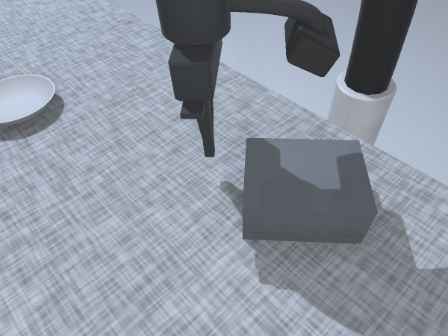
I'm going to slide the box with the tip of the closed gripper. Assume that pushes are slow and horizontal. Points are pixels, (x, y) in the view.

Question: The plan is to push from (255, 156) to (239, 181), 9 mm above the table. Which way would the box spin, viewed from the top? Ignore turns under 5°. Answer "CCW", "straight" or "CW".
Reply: CCW

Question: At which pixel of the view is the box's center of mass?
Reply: (301, 189)
